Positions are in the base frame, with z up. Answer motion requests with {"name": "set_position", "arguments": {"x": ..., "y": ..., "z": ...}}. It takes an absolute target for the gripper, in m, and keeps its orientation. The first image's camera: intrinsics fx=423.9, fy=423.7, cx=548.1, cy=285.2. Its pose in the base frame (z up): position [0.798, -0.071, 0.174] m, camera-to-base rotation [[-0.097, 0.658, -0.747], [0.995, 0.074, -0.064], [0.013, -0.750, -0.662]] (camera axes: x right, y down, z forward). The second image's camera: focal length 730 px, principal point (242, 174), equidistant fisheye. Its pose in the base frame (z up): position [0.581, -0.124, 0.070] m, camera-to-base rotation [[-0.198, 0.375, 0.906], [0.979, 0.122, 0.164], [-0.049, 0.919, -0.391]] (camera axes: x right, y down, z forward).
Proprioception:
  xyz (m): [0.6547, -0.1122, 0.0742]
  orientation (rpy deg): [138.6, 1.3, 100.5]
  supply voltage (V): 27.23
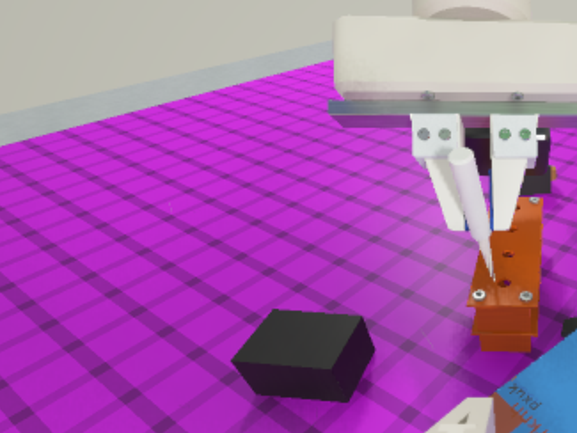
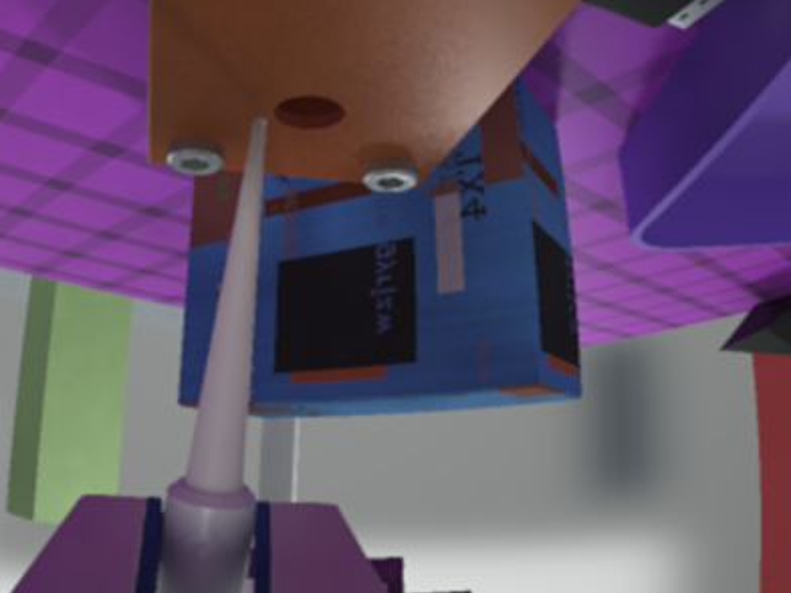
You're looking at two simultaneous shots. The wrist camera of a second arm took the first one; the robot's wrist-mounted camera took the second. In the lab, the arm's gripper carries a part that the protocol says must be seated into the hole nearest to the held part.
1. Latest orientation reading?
[138.6, 1.3, 100.5]
